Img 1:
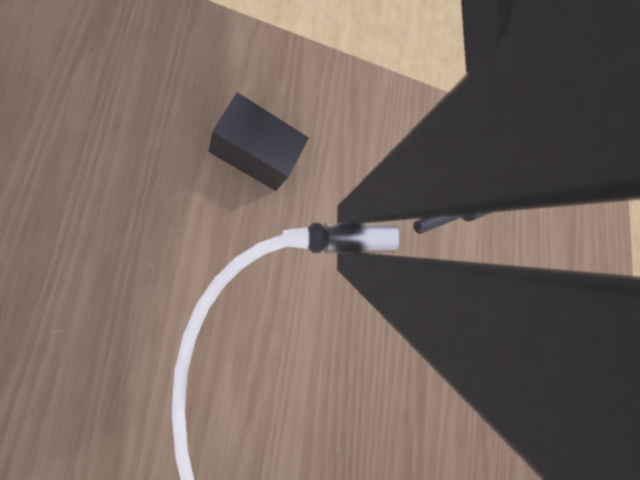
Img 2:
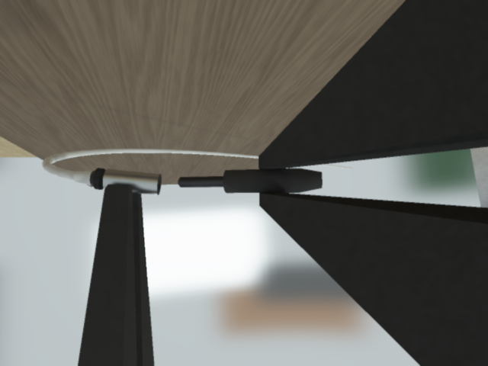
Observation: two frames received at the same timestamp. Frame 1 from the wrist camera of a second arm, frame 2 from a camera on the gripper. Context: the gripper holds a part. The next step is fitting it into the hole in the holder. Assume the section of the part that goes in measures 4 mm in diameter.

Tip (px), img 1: (416, 228)
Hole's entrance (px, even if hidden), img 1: (392, 238)
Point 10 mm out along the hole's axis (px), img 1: (426, 238)
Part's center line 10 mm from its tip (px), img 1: (444, 217)
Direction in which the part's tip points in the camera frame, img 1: [-0.90, 0.33, -0.29]
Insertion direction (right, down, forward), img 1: [-0.98, 0.00, -0.19]
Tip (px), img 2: (179, 182)
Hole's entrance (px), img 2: (159, 184)
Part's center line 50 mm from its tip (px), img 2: (320, 180)
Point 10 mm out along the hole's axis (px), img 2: (185, 187)
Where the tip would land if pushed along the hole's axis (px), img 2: (158, 180)
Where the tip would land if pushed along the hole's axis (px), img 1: (390, 228)
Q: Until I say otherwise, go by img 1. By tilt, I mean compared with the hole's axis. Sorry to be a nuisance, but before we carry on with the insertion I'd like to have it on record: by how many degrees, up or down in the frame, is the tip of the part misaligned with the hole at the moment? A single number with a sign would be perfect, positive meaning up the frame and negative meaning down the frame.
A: -19°
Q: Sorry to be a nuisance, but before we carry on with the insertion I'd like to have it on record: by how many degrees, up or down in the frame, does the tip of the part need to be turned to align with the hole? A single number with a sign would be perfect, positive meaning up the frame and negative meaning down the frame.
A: +19°
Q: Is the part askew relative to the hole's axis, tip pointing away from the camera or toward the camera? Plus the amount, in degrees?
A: Toward, 7°
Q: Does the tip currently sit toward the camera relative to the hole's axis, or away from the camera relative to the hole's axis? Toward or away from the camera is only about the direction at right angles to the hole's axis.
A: Away
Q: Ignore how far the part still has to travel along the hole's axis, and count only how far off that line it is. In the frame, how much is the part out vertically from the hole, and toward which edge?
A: 2.8 mm, toward the top edge
